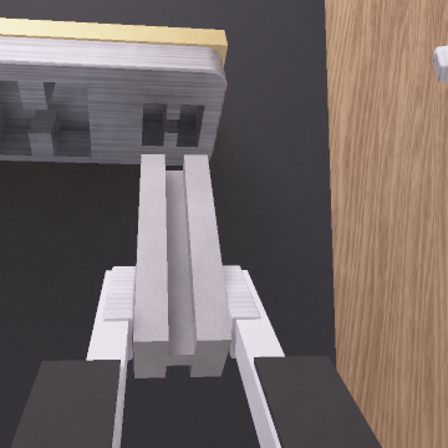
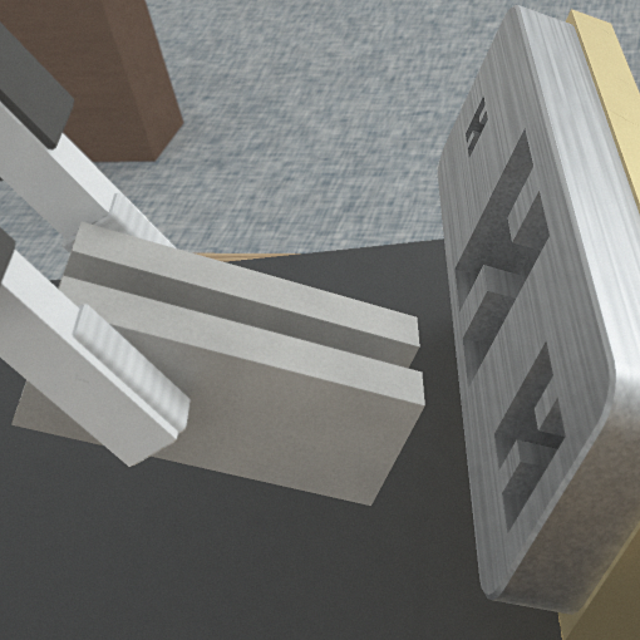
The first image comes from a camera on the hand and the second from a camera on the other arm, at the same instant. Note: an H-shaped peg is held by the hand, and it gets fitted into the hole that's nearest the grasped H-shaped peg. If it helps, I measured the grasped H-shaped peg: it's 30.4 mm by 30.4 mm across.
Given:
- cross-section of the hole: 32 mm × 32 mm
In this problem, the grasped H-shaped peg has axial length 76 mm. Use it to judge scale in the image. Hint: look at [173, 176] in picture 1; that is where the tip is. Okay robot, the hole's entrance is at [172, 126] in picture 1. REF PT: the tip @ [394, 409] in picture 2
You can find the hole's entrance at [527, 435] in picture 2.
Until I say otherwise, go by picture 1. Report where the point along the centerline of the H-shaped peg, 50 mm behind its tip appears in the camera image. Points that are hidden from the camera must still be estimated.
[177, 280]

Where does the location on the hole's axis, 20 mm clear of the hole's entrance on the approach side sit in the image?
[173, 154]

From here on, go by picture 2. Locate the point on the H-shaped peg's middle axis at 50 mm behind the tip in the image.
[175, 353]

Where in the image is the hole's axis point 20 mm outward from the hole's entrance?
[448, 416]

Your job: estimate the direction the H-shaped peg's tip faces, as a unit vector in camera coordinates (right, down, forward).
[0.89, 0.31, 0.34]

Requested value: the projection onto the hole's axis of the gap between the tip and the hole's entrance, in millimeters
32.4 mm

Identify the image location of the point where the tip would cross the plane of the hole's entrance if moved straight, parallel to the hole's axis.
[524, 439]

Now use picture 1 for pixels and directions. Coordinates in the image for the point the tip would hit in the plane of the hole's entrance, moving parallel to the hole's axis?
[171, 128]

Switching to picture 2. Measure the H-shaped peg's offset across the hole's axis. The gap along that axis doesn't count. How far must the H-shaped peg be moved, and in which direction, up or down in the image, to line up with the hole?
1.1 mm up

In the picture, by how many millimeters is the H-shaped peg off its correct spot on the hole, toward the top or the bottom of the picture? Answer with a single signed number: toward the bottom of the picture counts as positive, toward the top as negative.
+1.1 mm

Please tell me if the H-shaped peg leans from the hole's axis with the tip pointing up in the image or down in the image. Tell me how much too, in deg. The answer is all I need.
Down, 1°

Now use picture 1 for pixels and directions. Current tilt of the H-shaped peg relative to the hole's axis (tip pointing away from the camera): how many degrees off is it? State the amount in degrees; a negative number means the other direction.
2

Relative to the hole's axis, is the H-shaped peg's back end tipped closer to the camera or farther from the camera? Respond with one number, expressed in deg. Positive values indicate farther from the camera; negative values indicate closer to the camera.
-2
